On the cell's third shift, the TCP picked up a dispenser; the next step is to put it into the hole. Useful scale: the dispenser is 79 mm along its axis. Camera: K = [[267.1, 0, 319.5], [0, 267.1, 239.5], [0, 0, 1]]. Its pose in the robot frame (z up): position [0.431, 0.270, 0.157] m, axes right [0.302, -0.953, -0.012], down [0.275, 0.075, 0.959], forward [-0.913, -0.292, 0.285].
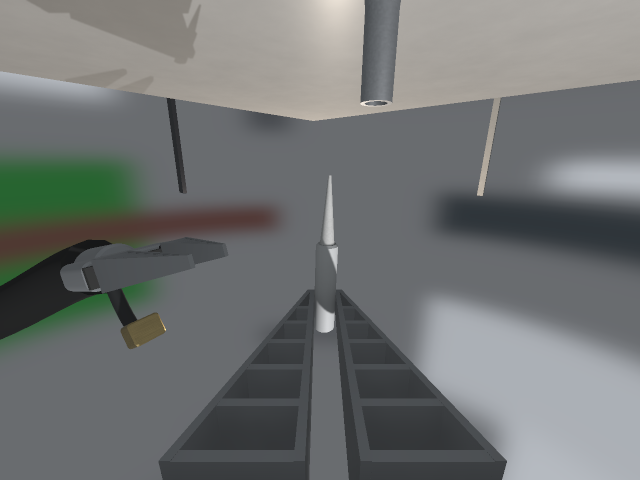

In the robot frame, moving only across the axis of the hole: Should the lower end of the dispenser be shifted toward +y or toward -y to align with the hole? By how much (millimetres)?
-y, 18.2 mm

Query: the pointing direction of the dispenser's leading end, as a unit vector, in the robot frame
[0.01, -0.02, -1.00]

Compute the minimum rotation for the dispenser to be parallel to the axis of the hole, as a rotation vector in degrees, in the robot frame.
[1, 0, 0]

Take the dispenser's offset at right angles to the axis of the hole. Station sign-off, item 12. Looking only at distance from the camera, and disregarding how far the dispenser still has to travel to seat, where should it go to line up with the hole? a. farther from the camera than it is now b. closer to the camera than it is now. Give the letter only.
a

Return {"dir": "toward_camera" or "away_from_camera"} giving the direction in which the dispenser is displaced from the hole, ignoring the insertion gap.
{"dir": "toward_camera"}

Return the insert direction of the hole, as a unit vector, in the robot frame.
[0.00, 0.00, -1.00]

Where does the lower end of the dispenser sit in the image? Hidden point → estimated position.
[329, 175]

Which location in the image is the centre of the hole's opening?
[376, 103]

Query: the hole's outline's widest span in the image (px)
23 px

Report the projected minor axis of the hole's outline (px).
5 px

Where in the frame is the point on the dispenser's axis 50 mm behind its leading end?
[325, 277]

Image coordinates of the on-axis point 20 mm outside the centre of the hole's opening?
[372, 153]

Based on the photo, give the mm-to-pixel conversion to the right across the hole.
2.4

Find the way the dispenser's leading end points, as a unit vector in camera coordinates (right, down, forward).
[0.03, -0.96, -0.28]

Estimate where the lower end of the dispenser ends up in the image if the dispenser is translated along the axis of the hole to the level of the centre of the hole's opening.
[331, 102]

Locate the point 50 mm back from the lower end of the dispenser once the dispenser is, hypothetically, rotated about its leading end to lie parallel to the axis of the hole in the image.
[327, 277]
